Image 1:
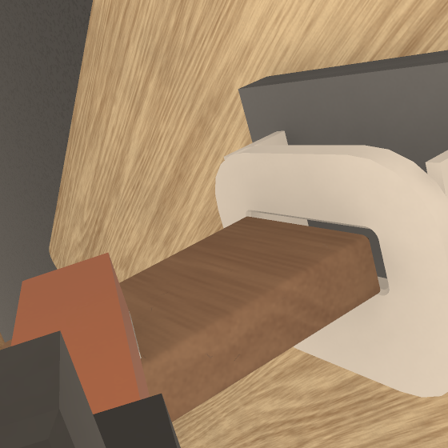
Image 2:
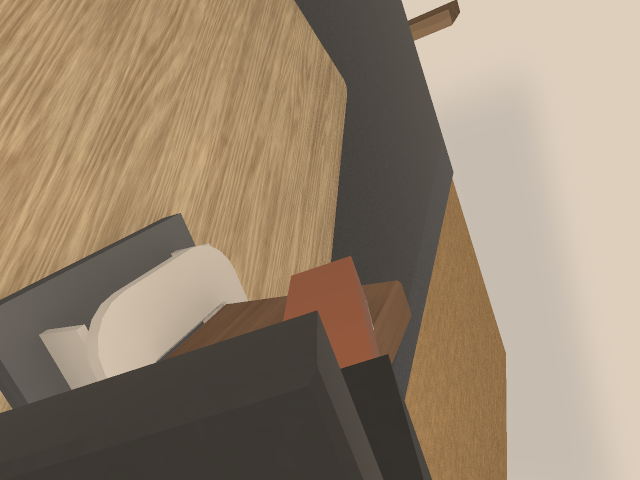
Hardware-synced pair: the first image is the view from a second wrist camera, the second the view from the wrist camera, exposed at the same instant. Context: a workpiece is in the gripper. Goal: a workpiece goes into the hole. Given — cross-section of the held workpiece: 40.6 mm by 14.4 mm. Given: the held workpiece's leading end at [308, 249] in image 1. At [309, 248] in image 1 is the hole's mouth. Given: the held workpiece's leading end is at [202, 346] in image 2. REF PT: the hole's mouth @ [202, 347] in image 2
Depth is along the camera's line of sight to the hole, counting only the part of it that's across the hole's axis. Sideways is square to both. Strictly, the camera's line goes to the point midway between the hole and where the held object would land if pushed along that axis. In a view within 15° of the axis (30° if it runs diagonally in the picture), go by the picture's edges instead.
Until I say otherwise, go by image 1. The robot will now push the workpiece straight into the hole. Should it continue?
Yes. It's lined up and straight, so guide it straight in.
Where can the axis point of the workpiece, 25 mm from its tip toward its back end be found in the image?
[230, 293]
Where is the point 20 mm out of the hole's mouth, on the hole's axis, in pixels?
[246, 283]
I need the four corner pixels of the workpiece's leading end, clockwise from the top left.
[251, 218], [368, 237], [379, 286], [262, 257]
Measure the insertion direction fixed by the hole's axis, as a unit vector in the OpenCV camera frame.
[0.86, -0.41, 0.31]
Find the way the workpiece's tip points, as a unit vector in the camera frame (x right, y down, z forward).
[0.86, -0.41, 0.31]
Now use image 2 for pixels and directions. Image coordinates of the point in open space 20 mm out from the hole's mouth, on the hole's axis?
[243, 343]
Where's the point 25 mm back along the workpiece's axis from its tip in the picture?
[254, 342]
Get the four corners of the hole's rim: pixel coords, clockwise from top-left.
[155, 364], [225, 302], [239, 332], [174, 400]
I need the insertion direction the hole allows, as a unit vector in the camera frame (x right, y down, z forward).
[-0.86, 0.18, 0.48]
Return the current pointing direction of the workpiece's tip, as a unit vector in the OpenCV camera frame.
[-0.86, 0.18, 0.48]
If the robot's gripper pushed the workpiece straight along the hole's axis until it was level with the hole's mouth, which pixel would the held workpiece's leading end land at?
[202, 346]
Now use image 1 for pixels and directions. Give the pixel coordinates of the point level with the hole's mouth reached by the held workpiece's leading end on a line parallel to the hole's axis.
[309, 248]
